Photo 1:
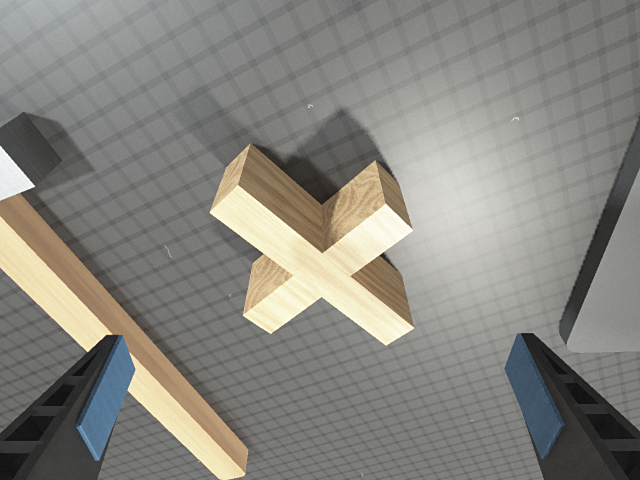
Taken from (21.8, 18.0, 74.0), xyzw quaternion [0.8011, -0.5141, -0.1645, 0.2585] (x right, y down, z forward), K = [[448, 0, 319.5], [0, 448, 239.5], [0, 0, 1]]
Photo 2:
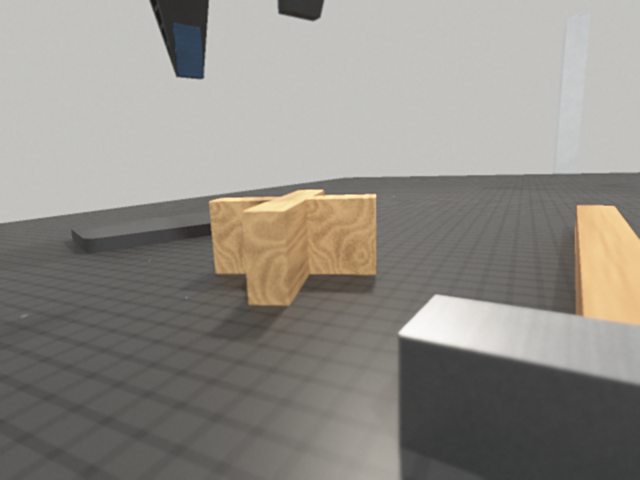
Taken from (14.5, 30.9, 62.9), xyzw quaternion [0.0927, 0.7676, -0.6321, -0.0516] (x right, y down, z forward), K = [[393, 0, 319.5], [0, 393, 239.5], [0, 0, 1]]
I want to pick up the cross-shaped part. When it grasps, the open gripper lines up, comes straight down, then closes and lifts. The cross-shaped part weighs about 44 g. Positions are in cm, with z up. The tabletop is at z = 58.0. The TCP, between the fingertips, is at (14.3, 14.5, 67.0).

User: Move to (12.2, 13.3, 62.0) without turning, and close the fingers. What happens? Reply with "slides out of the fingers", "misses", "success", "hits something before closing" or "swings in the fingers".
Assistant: misses
